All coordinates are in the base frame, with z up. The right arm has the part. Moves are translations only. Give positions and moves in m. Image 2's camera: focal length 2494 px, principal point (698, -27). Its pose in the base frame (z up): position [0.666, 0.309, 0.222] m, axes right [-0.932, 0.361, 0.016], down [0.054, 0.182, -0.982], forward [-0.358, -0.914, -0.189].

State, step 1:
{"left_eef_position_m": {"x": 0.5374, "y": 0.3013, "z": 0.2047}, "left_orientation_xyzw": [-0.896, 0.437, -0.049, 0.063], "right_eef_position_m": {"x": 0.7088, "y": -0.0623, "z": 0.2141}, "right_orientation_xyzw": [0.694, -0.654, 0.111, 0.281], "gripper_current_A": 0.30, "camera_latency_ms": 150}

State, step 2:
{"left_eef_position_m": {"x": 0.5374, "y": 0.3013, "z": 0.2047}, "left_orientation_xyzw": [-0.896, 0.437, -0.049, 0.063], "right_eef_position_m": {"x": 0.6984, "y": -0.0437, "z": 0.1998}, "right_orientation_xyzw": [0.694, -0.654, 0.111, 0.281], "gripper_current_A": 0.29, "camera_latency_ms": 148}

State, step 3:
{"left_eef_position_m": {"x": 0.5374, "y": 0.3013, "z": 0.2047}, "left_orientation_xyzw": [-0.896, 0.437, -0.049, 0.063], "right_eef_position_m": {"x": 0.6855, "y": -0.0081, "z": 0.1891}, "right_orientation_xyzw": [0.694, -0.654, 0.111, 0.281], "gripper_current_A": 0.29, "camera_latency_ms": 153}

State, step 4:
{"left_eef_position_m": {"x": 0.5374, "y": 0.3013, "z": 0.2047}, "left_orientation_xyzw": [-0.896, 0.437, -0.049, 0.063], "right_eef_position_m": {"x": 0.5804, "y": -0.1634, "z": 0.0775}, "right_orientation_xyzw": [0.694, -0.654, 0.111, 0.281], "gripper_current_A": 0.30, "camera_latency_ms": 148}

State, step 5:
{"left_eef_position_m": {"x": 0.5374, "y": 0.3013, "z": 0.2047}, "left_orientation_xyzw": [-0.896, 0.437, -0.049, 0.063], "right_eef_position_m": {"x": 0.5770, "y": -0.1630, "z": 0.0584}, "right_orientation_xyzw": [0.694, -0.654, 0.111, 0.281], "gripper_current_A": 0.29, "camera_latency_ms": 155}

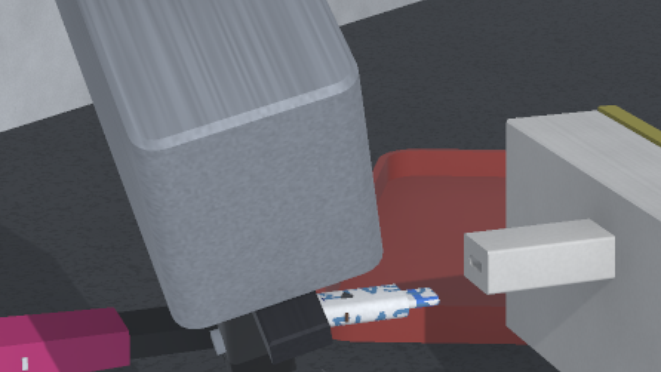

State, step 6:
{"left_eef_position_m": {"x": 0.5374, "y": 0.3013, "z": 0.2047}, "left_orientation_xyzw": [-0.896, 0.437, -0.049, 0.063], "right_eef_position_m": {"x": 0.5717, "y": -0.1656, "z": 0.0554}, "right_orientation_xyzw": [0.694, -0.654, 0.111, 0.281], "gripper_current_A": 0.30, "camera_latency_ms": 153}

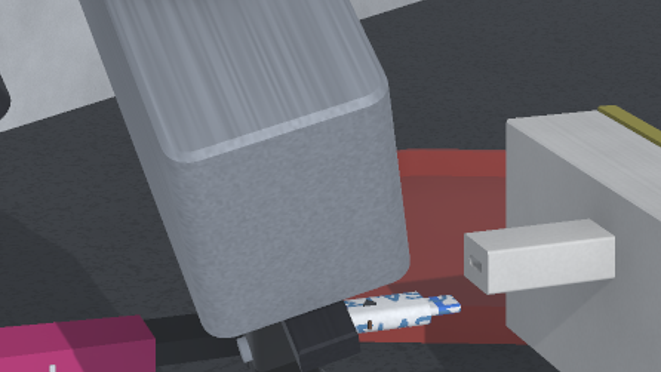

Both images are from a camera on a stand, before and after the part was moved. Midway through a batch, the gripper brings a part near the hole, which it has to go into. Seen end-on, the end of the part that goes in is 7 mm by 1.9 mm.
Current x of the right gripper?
0.5717 m
